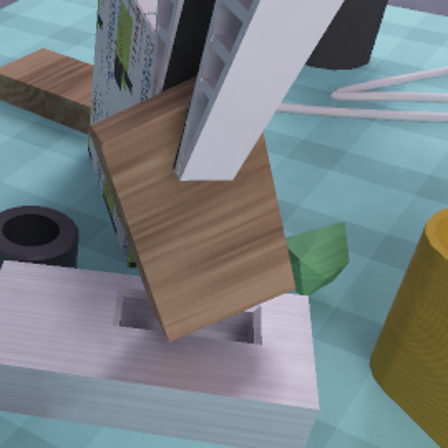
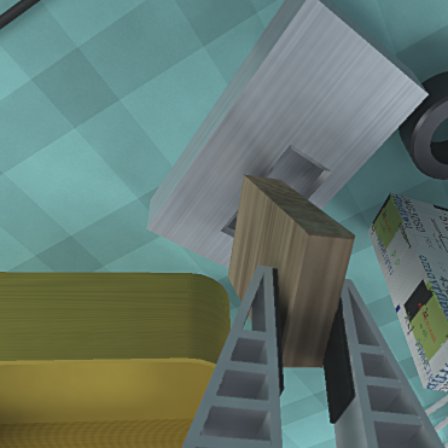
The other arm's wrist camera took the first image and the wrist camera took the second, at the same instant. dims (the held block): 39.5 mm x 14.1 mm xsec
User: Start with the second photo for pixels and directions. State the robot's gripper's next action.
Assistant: Tilt the held block's rear end 13° to the left and 18° away from the viewer, pivoting on its tip. Turn it 23° clockwise, as seen from its rear end. Shift the held block 9.5 mm to the right and 4.5 mm toward the viewer. Then push it straight in.
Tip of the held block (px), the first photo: [223, 305]
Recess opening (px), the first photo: [187, 314]
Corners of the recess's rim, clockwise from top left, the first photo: [124, 291], [254, 307], [255, 339], [119, 322]
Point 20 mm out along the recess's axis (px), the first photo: [197, 263]
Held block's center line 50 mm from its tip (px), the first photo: [183, 165]
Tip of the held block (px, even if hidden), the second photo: [252, 228]
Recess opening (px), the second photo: [274, 202]
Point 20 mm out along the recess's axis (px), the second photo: [279, 234]
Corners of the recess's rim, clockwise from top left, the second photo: [291, 151], [325, 173], [259, 246], [227, 229]
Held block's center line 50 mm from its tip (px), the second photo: [293, 278]
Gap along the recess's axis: 8.6 mm
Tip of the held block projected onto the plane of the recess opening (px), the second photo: [251, 215]
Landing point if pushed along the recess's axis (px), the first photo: [218, 326]
